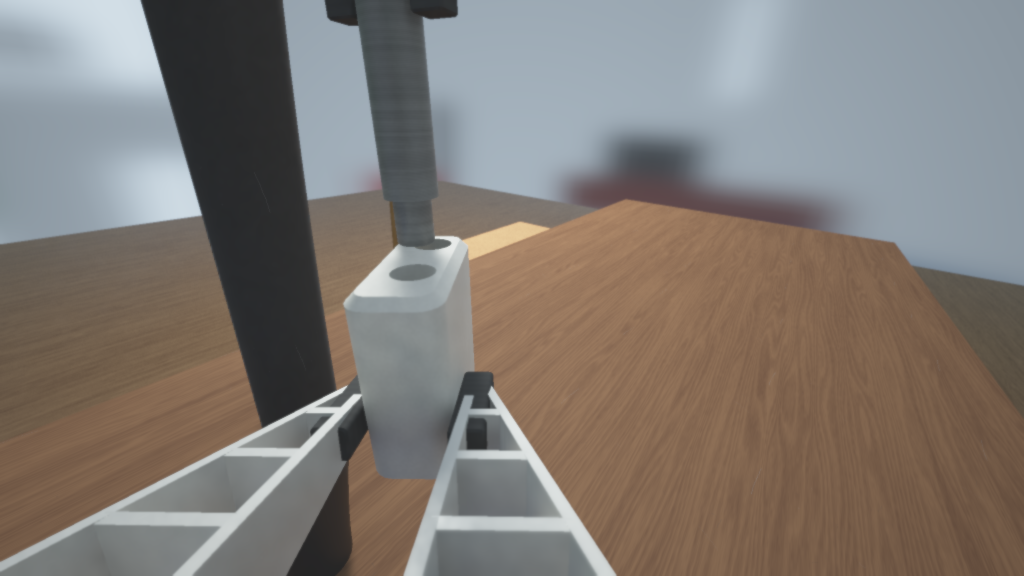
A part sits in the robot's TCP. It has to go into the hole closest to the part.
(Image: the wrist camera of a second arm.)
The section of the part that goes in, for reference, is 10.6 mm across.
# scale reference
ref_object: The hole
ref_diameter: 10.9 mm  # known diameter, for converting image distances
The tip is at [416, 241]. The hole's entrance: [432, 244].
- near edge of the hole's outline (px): [433, 249]
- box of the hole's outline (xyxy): [413, 238, 451, 249]
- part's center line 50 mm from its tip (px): [393, 41]
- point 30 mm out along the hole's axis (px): [422, 131]
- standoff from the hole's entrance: 0.2 mm
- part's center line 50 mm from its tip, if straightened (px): [395, 41]
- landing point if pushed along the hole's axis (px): [416, 242]
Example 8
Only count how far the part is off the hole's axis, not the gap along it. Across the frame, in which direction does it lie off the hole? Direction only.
left
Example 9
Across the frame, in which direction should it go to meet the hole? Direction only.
right
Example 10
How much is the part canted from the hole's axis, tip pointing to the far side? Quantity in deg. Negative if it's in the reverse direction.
0.0
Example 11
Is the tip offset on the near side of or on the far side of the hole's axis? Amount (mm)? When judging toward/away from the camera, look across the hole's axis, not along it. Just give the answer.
far side, 2.8 mm
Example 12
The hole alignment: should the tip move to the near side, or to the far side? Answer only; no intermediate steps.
near side
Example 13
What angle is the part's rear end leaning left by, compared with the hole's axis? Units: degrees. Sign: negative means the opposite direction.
0.5
